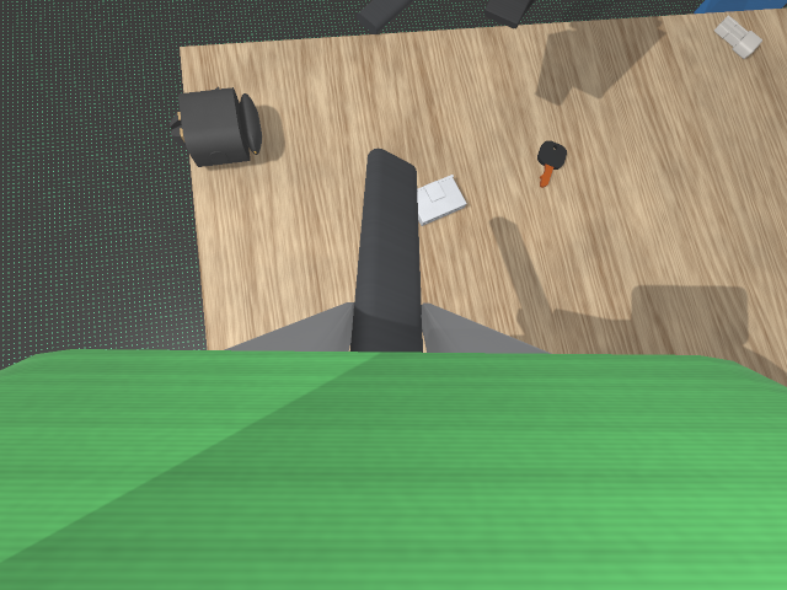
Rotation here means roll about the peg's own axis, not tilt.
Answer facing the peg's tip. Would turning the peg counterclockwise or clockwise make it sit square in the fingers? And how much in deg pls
30° clockwise
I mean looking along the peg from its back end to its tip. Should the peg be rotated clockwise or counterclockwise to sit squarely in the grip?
counterclockwise
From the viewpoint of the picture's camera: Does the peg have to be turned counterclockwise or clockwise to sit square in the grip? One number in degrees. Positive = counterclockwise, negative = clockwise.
30
